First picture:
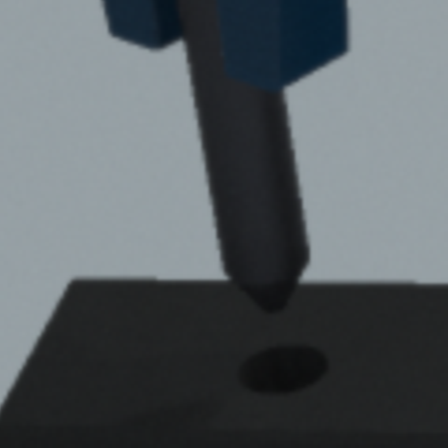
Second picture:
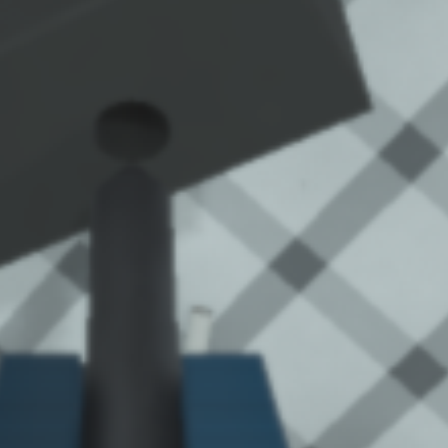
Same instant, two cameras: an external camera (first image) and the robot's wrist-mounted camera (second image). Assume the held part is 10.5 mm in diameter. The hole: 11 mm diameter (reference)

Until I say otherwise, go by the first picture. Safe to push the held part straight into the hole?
Yes. It's lined up and straight, so push it straight in.
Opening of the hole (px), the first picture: [283, 369]
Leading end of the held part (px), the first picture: [273, 306]
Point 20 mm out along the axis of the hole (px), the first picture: [259, 226]
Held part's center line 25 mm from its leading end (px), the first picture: [243, 123]
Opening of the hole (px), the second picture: [131, 132]
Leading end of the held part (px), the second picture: [132, 172]
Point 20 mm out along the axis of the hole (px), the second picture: [131, 231]
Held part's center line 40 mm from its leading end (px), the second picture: [132, 422]
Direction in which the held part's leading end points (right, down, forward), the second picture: [0.00, -0.60, 0.80]
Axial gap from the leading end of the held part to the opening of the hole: 9 mm
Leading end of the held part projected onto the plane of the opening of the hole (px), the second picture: [132, 131]
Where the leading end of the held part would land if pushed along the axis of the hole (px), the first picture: [284, 368]
